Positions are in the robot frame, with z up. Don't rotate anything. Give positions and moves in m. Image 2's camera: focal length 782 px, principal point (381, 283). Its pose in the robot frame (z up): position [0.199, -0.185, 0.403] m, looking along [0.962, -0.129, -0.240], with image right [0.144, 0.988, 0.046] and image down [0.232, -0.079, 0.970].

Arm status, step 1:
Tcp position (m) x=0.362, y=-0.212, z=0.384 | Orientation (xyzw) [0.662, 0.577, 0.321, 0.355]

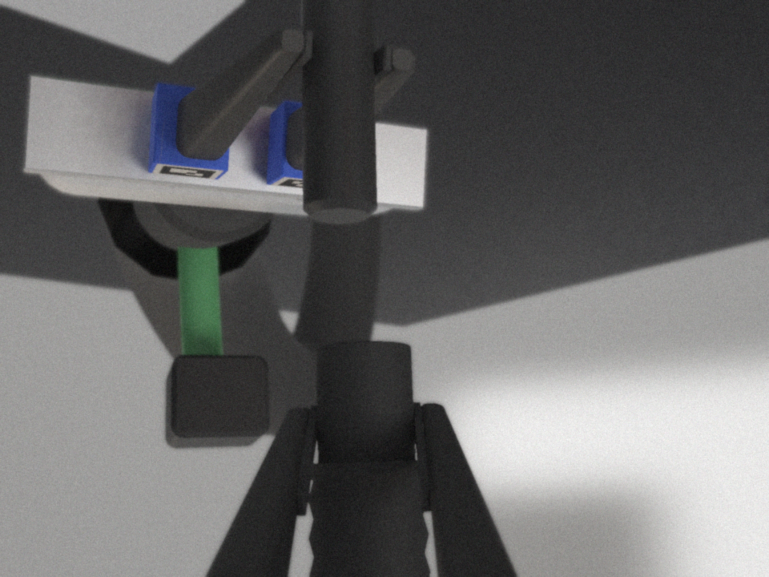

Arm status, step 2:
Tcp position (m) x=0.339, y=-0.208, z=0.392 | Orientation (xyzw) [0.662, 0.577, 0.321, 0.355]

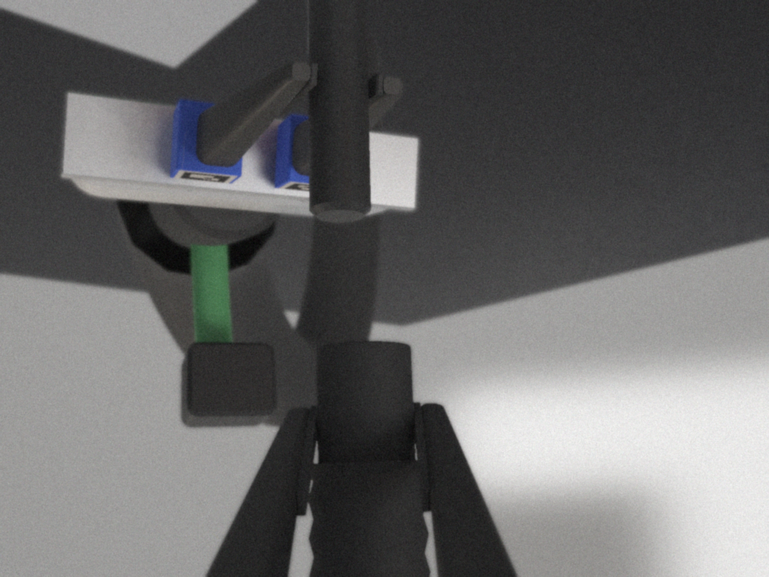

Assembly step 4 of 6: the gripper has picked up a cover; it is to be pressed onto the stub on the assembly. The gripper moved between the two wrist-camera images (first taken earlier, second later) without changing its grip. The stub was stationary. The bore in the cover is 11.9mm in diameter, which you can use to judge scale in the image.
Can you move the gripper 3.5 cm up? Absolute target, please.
x=0.339, y=-0.208, z=0.427
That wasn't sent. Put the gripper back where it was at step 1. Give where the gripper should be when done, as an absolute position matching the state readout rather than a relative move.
x=0.362, y=-0.212, z=0.384
